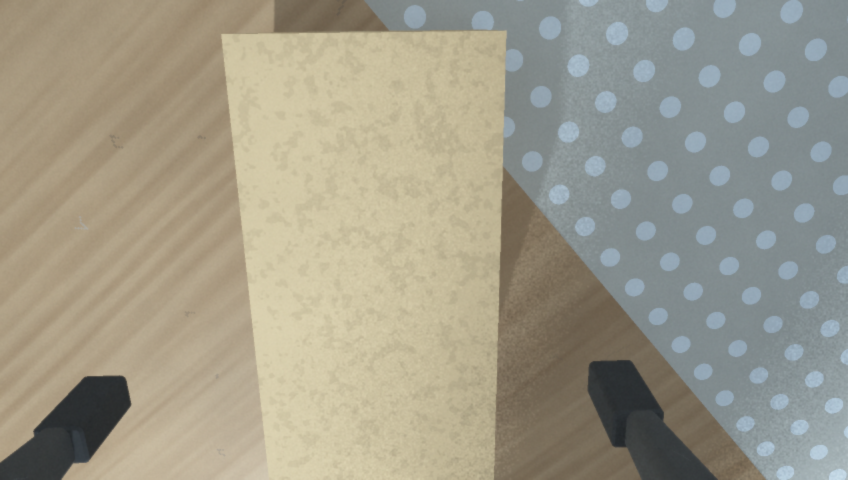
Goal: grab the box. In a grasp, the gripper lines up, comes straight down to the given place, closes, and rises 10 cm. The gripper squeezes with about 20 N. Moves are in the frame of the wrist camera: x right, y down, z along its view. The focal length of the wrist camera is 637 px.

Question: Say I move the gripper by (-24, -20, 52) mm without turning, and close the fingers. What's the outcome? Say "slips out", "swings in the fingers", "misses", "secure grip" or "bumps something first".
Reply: bumps something first
